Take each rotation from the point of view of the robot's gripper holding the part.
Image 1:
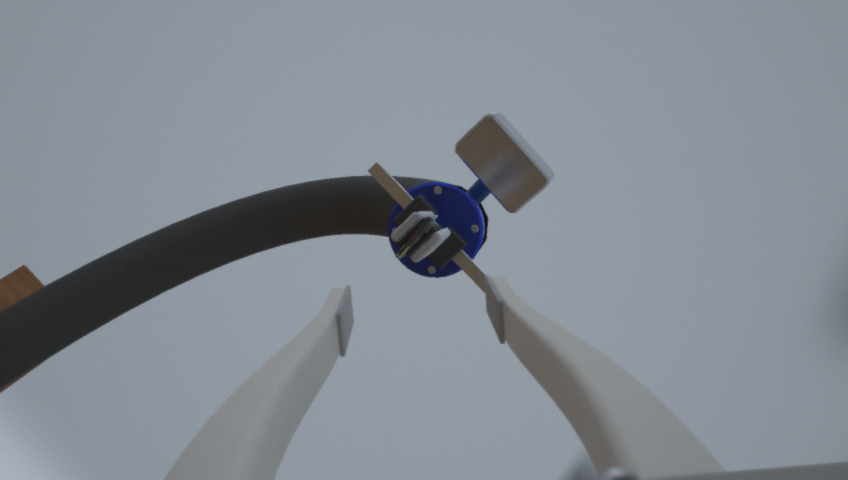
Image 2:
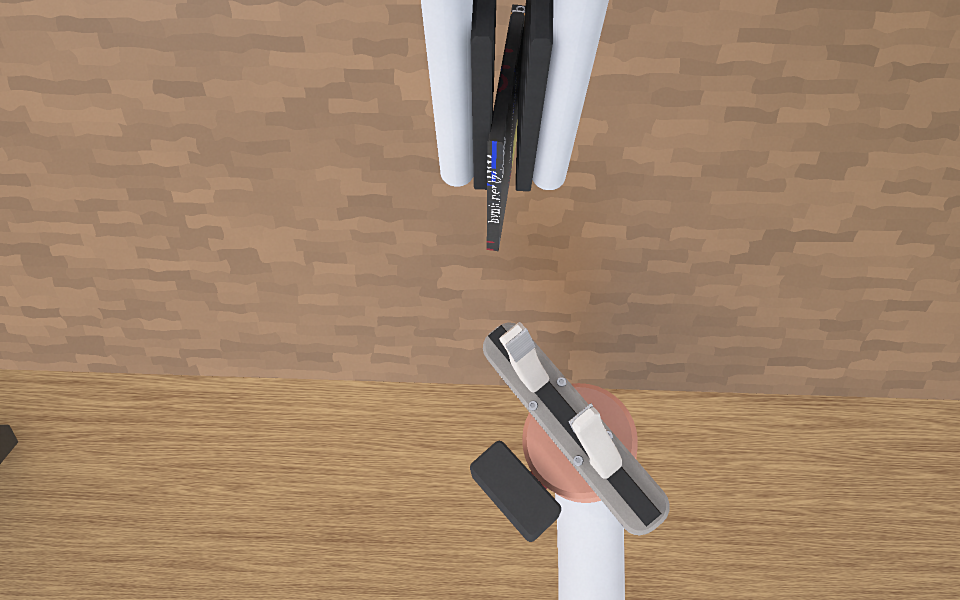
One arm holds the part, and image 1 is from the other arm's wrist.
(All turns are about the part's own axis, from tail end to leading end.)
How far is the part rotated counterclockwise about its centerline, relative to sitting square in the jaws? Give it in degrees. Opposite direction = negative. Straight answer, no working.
-6
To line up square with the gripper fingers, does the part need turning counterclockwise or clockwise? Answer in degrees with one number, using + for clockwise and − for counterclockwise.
-6
